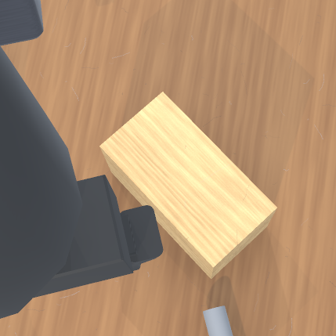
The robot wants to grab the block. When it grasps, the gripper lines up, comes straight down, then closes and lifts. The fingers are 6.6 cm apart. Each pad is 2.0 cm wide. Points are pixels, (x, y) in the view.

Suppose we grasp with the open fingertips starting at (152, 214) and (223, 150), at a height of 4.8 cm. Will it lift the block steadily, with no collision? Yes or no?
Yes
